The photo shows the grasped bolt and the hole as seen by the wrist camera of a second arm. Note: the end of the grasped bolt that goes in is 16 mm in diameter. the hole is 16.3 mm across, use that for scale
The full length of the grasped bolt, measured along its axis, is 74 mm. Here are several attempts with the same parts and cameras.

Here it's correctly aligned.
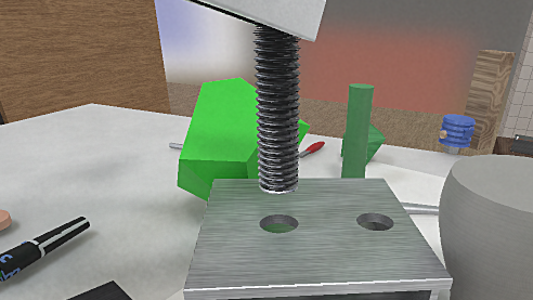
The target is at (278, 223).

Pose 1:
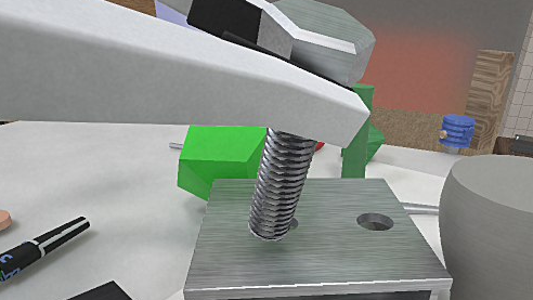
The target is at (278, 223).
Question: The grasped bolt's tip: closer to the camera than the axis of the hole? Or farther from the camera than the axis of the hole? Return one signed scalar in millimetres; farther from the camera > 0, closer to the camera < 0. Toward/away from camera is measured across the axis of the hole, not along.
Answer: -15.0

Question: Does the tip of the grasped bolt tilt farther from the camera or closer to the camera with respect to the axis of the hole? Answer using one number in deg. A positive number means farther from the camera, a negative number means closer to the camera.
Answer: 17.4
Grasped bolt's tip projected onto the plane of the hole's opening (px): (268, 242)

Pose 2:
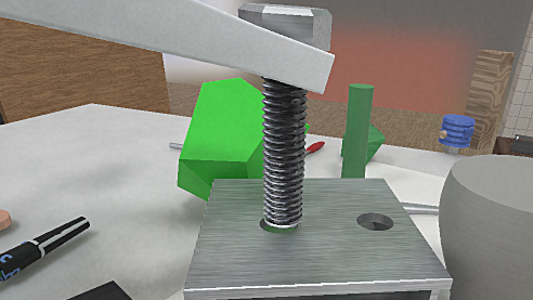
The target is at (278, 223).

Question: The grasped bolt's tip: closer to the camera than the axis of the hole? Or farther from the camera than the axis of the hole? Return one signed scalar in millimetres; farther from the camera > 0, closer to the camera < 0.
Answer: -3.6

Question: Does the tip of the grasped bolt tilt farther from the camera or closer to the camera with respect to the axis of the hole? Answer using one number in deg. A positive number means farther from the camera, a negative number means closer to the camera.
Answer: 1.2
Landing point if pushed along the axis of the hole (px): (283, 227)

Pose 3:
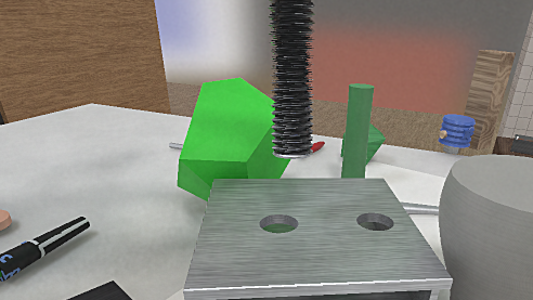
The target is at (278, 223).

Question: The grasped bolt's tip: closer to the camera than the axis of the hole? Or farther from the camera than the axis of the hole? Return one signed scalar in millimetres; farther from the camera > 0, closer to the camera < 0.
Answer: 2.3

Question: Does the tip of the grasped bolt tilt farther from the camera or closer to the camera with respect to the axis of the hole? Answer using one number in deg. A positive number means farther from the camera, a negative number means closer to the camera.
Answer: -6.7
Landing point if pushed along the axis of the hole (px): (292, 220)

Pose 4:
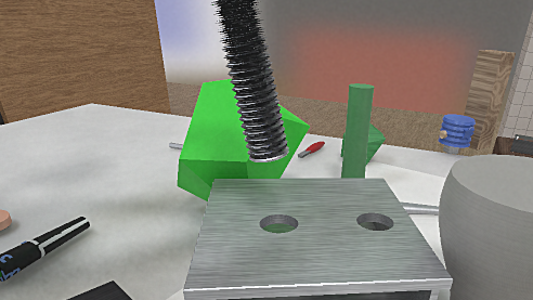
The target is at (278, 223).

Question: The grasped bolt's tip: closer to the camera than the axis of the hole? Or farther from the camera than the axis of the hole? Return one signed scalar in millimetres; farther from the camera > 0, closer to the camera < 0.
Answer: 2.8
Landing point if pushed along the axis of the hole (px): (270, 220)

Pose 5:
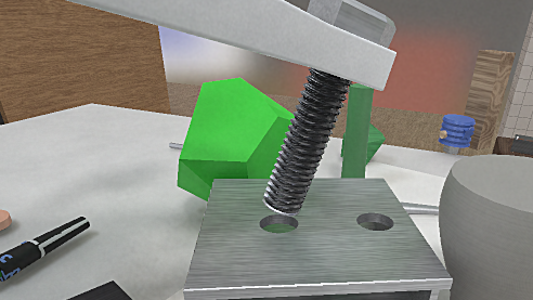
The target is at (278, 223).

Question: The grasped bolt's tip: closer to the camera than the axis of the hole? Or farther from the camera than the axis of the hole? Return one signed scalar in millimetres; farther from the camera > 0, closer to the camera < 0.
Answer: -3.1
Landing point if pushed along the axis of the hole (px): (280, 227)

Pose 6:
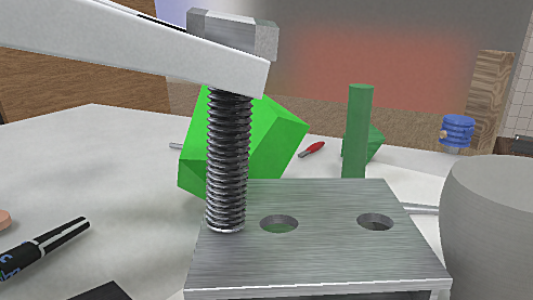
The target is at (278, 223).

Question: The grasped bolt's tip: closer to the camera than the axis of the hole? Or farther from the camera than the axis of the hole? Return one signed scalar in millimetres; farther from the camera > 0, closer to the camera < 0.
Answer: -1.1

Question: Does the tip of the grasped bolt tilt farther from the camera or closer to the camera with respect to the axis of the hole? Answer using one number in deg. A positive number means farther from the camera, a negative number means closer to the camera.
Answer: -1.6
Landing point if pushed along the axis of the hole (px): (225, 226)

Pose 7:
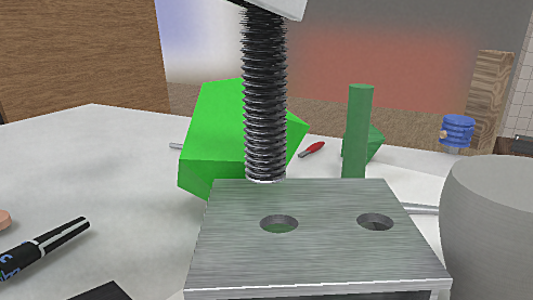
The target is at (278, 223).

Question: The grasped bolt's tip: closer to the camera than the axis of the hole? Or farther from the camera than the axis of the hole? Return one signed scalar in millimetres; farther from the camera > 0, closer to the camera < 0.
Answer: -1.9
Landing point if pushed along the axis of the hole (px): (267, 225)
